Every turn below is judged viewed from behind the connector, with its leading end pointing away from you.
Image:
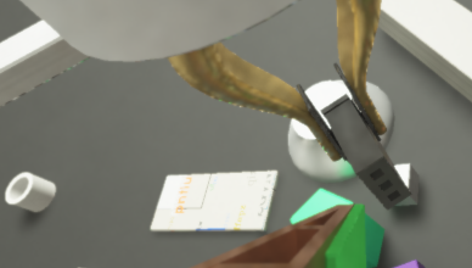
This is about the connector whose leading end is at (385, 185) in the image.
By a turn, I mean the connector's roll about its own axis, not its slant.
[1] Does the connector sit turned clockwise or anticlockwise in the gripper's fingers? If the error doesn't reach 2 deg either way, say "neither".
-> clockwise
